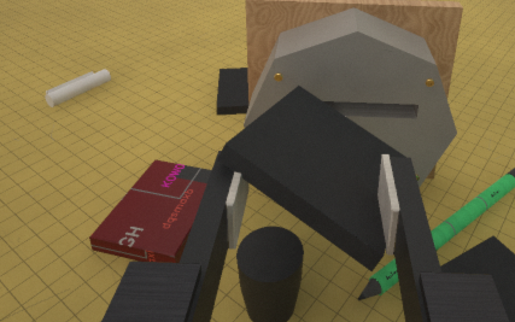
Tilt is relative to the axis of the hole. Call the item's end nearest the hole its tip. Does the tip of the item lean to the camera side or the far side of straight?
It leans to the far side, by 16°.
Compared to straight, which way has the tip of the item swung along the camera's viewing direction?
Away from the camera
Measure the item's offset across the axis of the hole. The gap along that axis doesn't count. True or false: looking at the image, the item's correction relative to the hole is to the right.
True
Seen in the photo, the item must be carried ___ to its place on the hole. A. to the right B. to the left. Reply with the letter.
A
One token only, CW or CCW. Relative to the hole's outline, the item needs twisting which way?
CCW
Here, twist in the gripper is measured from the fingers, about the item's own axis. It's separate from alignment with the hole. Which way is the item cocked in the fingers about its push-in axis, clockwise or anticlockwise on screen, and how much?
clockwise, 28°
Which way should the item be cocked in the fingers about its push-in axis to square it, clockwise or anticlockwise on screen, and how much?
anticlockwise, 28°
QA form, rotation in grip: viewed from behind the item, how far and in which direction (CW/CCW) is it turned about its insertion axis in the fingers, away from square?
28° CW
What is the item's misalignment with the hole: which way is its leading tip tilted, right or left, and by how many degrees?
Right, 14 degrees
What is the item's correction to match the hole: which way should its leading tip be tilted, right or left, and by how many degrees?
Left, 14 degrees
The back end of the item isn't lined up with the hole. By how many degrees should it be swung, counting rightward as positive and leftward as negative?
+14°
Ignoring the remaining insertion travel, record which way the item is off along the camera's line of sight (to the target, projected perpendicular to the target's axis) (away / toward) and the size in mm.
Toward, 2 mm
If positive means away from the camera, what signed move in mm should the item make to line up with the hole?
+2 mm
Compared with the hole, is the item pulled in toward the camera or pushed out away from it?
Pulled in
